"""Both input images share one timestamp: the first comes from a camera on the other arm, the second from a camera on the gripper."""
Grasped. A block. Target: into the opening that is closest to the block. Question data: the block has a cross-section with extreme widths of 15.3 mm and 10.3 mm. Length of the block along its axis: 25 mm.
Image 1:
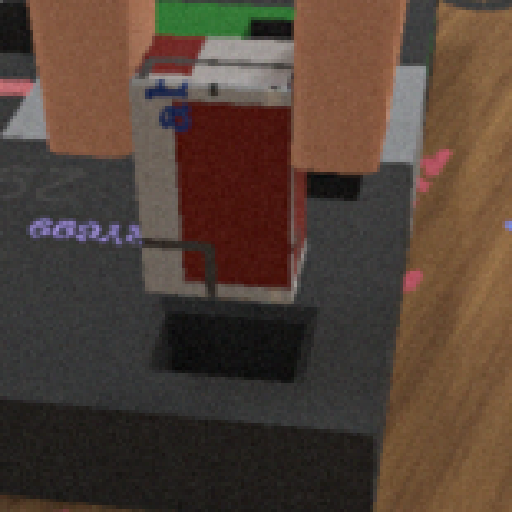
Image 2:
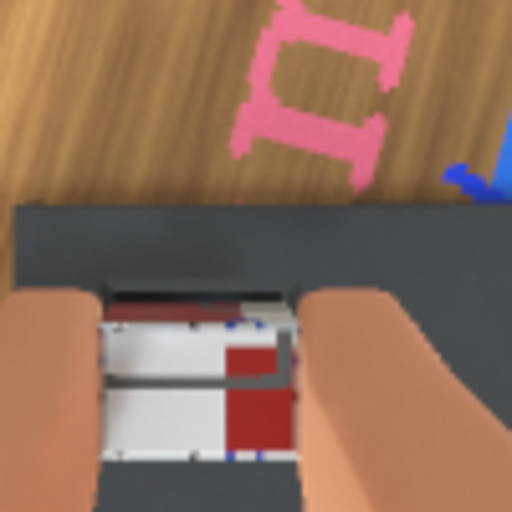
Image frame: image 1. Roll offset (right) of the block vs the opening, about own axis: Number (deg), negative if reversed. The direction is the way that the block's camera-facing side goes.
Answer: 0
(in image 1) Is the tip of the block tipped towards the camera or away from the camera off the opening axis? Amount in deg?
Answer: 0°
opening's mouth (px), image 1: (227, 337)
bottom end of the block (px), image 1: (227, 271)
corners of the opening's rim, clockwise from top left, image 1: (166, 302), (306, 313), (293, 375), (144, 362)
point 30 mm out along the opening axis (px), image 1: (218, 91)
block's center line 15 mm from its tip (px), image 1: (222, 148)
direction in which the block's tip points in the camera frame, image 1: [0.03, 0.82, 0.57]
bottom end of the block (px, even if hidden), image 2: (198, 361)
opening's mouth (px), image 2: (201, 353)
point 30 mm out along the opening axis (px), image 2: (202, 388)
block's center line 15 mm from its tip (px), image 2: (198, 379)
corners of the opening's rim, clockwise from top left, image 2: (113, 293), (288, 293), (287, 411), (114, 412)
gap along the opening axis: 8.8 mm
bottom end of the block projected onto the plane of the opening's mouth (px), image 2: (197, 352)
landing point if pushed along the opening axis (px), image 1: (229, 337)
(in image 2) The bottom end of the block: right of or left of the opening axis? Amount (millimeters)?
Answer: 0.3 mm left
